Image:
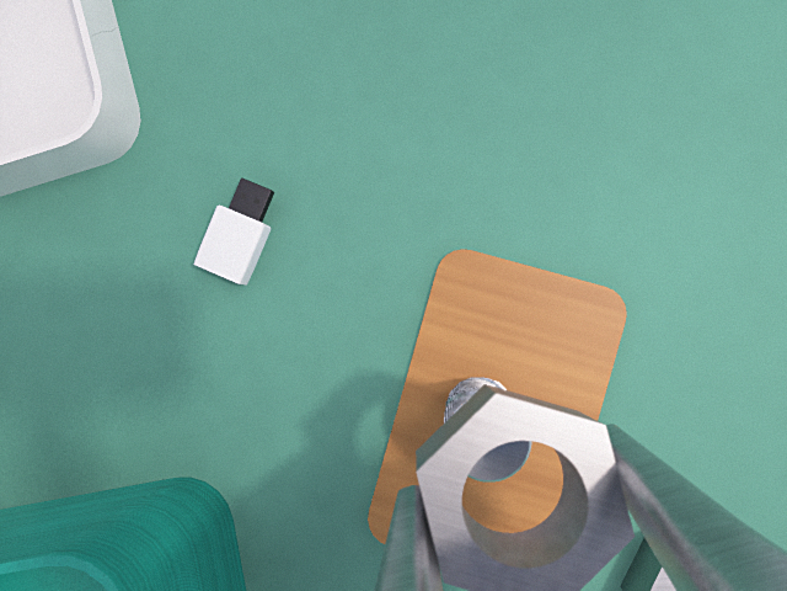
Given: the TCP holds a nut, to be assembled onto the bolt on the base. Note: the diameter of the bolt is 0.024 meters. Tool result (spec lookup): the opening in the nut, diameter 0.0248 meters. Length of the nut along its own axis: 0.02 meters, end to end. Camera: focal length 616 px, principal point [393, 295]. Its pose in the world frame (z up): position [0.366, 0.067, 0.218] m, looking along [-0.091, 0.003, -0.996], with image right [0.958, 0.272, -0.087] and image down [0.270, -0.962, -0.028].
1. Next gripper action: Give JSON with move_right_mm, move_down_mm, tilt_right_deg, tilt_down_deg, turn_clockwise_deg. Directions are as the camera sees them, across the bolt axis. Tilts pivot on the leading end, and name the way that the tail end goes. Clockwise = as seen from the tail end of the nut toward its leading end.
{"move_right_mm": -3.1, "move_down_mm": -4.2, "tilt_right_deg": -3, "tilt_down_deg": 1, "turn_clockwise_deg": 0}
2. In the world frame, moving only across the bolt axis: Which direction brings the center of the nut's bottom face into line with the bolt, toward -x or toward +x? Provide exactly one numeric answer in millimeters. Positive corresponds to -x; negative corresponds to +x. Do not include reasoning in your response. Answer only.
4
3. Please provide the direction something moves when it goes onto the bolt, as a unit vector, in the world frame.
[0.00, 0.00, -1.00]
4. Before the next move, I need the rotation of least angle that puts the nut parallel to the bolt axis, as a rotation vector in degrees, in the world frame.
[2, -3, 0]
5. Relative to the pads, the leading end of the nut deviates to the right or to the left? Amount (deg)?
3 deg left
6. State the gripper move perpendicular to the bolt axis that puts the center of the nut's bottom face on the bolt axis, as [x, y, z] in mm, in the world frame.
[-4.2, 3.2, 0.0]
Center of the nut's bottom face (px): [508, 478]
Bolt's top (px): [488, 439]
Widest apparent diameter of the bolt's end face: 83 px
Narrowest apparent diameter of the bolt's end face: 81 px
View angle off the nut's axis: 16 deg
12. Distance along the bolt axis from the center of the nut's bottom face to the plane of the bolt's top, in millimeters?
Hard to tell when looking along the axis: probably 16 to 34 mm. A look from the side would help.
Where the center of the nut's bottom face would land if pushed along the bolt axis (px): [500, 455]
